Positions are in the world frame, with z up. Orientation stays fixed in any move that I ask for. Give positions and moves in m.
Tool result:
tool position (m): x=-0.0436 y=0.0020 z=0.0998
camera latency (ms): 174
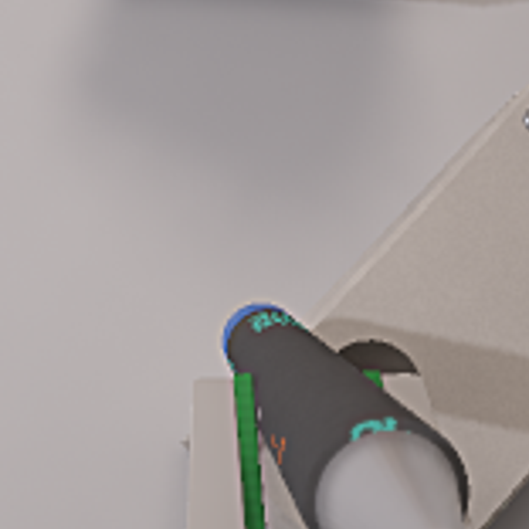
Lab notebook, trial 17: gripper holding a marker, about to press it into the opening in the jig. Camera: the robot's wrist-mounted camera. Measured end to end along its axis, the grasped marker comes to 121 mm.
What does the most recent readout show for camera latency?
174 ms
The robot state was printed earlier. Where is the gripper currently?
x=-0.0436 y=0.0020 z=0.0998
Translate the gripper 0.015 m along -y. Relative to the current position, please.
x=0.0000 y=-0.0150 z=0.0000
